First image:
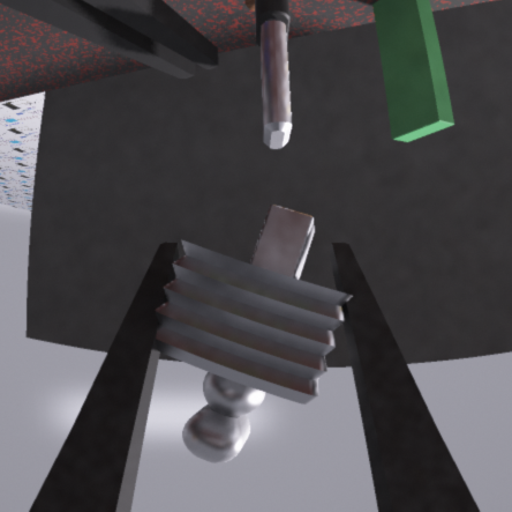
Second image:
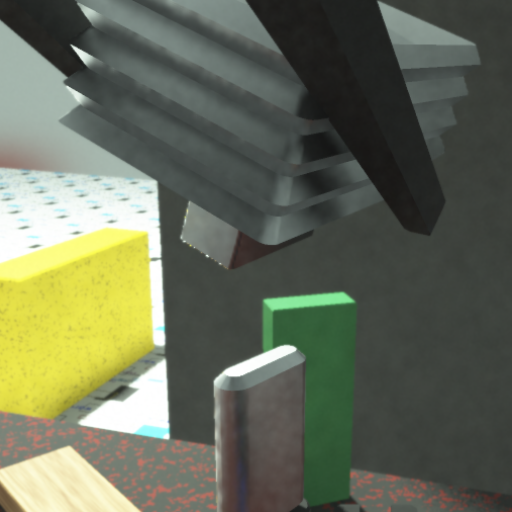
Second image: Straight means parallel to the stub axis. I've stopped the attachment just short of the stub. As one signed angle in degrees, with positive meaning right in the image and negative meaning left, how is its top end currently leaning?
14°
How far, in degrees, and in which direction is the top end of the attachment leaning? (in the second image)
14° to the right
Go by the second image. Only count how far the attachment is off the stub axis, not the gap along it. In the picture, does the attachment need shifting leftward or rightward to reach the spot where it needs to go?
It needs shifting rightward.
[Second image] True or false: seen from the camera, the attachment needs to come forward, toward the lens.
True
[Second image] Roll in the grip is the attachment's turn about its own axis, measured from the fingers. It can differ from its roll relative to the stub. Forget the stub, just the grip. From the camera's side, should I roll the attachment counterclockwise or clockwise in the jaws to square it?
clockwise
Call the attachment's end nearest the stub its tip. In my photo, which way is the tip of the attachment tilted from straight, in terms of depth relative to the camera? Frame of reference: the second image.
Away from the camera
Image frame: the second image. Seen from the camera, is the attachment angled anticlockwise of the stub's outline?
Yes
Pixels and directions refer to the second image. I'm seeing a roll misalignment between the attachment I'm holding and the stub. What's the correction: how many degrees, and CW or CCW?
8° CW
